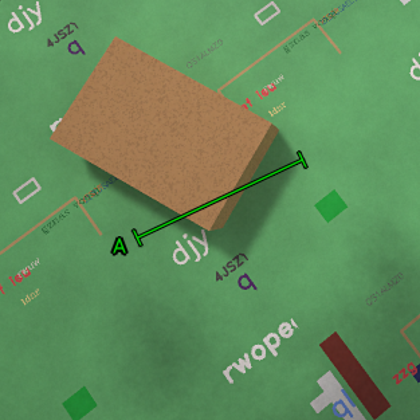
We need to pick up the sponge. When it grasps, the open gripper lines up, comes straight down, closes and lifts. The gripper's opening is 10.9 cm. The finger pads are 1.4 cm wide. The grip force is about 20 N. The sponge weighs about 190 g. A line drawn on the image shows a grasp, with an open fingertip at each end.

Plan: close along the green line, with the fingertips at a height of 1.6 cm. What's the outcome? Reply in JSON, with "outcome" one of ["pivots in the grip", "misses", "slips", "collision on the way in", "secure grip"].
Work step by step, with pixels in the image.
Open fingertips: (137, 237) and (302, 159)
Way in: clear.
The fingers overlap it by 1.5 cm from their tips.
They meet a corner or a slope.
That's too steep for friction to hold.
Answer: {"outcome": "slips"}
